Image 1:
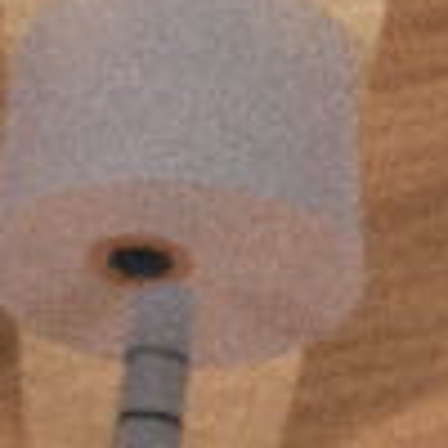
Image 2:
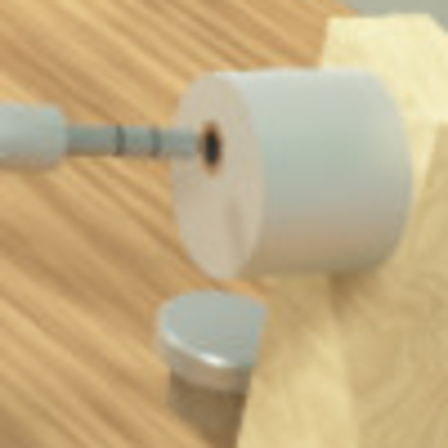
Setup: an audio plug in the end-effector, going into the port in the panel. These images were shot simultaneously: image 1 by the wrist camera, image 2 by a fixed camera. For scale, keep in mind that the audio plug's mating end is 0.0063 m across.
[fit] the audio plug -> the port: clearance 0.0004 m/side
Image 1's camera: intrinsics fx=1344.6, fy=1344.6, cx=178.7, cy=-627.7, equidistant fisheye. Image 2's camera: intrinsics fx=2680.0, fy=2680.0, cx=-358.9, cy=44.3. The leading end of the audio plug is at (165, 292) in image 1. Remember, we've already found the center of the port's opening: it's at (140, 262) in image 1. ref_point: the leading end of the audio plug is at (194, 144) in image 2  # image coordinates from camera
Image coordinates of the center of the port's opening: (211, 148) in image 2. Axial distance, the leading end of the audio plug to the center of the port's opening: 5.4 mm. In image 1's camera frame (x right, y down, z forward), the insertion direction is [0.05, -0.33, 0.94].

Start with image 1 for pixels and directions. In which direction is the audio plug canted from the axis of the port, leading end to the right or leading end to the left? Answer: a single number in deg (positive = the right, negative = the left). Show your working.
Leading end at (165, 292)
10 mm back along its center line: (155, 371)
If it were straight, that would be at (159, 374)
The difference has a component of 3.8 px to the left
At about 10.51 px/mm, that's 3.8 / 10.51 = 0.4 mm
Its tail end leans asin(0.4 / 10) = 2° that way, so its leading end points to the right
So: +2

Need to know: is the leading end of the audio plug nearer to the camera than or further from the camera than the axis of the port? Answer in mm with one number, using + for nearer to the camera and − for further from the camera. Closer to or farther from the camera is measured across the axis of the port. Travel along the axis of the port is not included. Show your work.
Image 1: leading end at (165, 292), port at (140, 262)
Image 2: leading end at (194, 144), port at (211, 148)
Let g be the gap along the axis, d the offset away from image 1's camera, and s the offset to the right in image 1
s ≈ 2.8 mm
In image 1 it looks 3.1 mm out along the axis: 0.84 g + 0.54 d - 0.01 s = 3.1
In image 2 it looks -0.9 mm across the axis (down is positive): 0.86 d + 0.5 s = -0.9
Solving: g = 5.4 mm, d = -2.7 mm
So: +2.7

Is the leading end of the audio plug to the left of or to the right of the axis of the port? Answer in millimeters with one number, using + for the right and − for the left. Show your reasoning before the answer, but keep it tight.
Leading end at (165, 292), port at (140, 262)
Gap along the axis ≈ 5.4 mm
Pushed straight in, it lands at (168, 251)
Its miss has a component of 27.1 px to the right
Scale that way ≈ 9.66 px/mm
Offset = 27.1 / 9.66 = 2.8 mm
So: +2.8
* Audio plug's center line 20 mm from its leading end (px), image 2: (100, 141)
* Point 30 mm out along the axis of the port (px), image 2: (71, 154)
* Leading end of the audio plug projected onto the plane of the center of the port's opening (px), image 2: (219, 143)

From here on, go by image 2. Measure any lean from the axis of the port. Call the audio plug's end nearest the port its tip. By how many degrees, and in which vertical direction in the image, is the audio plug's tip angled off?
4° down

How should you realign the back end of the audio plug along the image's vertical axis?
Tilt it down
